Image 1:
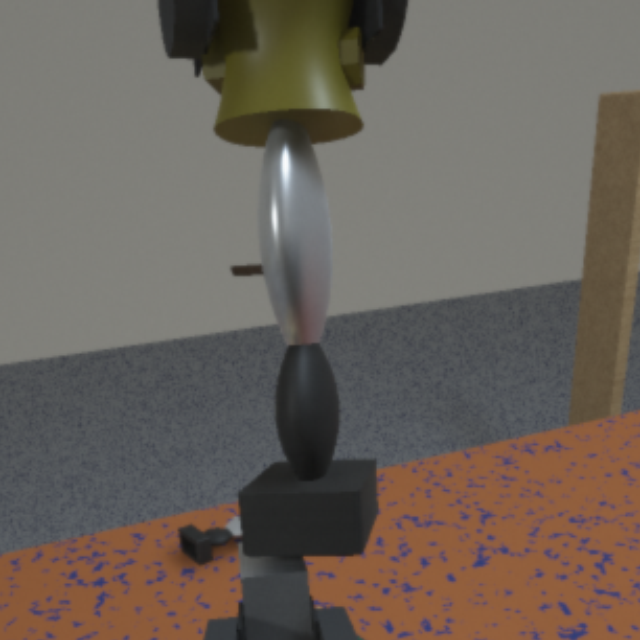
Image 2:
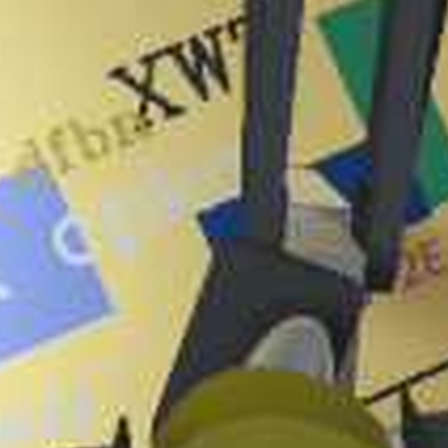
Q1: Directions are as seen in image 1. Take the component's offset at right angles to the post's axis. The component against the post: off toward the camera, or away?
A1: away
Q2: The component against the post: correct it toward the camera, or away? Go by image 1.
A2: toward the camera
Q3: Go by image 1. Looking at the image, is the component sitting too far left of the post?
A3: No
